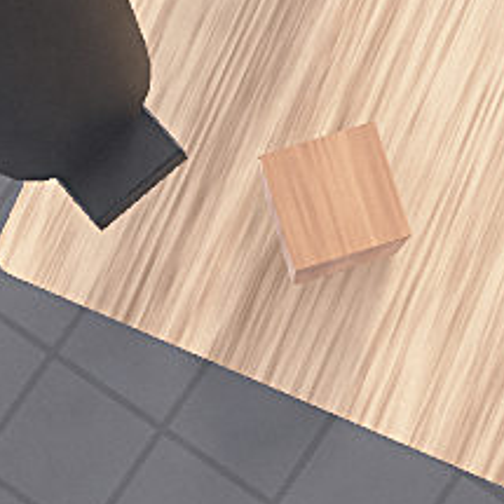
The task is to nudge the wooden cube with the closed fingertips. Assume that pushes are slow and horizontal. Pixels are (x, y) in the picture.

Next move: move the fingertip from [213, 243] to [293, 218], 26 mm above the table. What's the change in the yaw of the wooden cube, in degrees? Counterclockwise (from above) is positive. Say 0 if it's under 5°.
0
